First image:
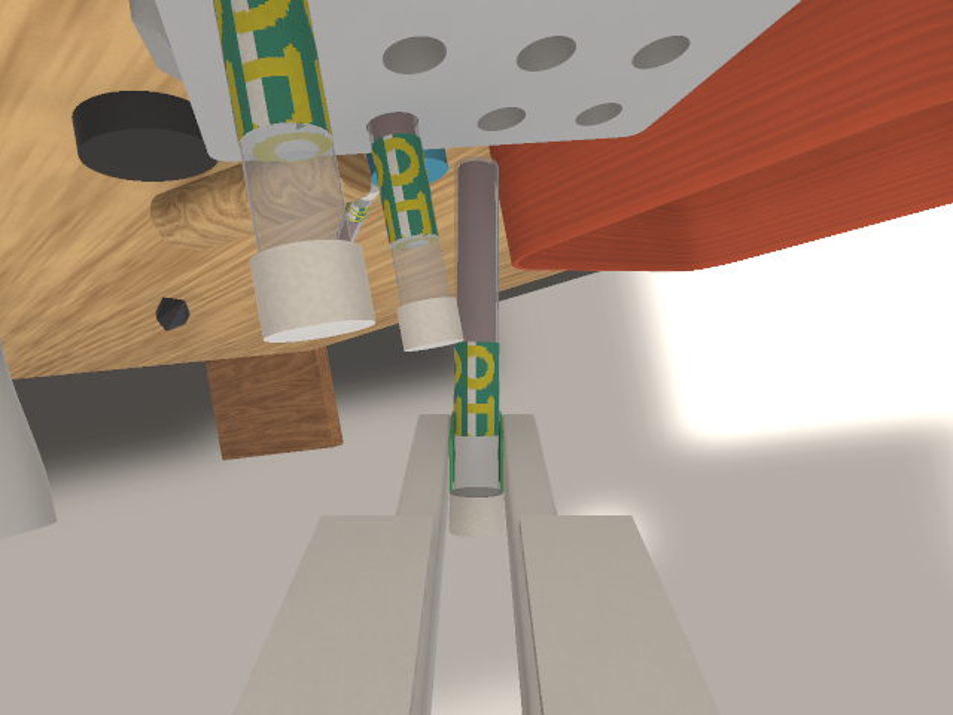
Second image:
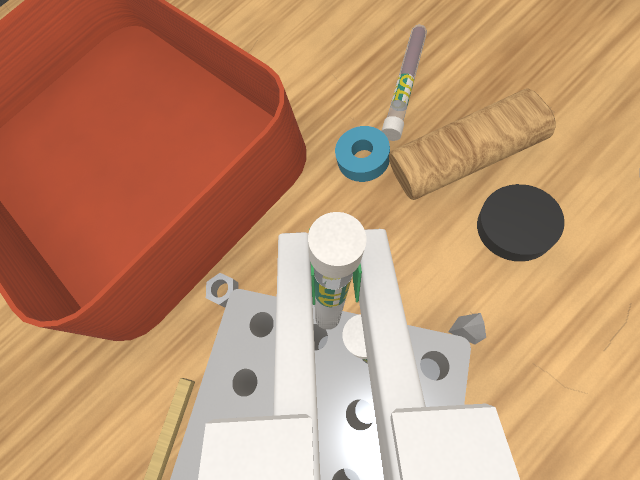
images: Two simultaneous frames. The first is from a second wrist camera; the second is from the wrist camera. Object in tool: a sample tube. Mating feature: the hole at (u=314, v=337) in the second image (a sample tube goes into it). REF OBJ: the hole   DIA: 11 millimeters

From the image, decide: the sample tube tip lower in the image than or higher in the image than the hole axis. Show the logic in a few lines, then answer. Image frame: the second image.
Tip at (327, 317), hole at (314, 337)
Gap along the axis ≈ 6.2 mm
Pushed straight in, it lands at (329, 319)
Its miss has a component of 16.7 px toward the top of the picture
Scale that way ≈ 2.41 px/mm
Offset = 16.7 / 2.41 = 6.9 mm
=> higher
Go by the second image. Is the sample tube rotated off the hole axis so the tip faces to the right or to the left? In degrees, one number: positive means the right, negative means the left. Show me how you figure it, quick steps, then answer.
Tip at (327, 317)
50 mm back along its center line: (331, 283)
If it were straight, that would be at (299, 287)
The difference has a component of 31.5 px to the right
At about 3.37 px/mm, that's 31.5 / 3.37 = 9.3 mm
Its tail end leans asin(9.3 / 50) = 11° that way, so its tip points to the left
=> -11
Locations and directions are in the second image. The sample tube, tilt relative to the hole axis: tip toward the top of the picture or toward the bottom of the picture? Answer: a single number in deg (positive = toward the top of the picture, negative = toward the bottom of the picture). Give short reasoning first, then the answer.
Tip at (327, 317)
50 mm back along its center line: (331, 283)
If it were straight, that would be at (299, 287)
The difference has a component of 3.3 px toward the top of the picture
At about 3.34 px/mm, that's 3.3 / 3.34 = 1.0 mm
Its tail end leans asin(1.0 / 50) = 1° that way, so its tip points toward the bottom of the picture
=> -1
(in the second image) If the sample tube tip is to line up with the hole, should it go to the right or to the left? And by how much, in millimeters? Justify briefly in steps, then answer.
Tip at (327, 317), hole at (314, 337)
Gap along the axis ≈ 6.2 mm
Pushed straight in, it lands at (329, 319)
Its miss has a component of 15.1 px to the right
Scale that way ≈ 2.34 px/mm
Offset = 15.1 / 2.34 = 6.5 mm
=> left, 6.5 mm
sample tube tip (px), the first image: (476, 163)
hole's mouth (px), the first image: (501, 119)
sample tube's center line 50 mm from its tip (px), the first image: (476, 380)
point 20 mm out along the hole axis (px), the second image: (304, 330)
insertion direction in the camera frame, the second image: [0.18, 0.36, 0.92]
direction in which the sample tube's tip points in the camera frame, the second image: [-0.01, 0.38, 0.92]
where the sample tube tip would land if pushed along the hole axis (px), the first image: (471, 137)
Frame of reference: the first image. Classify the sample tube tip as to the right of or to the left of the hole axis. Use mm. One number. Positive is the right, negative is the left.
-7.4
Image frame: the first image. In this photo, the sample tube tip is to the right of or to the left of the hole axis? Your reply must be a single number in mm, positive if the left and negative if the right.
+7.4
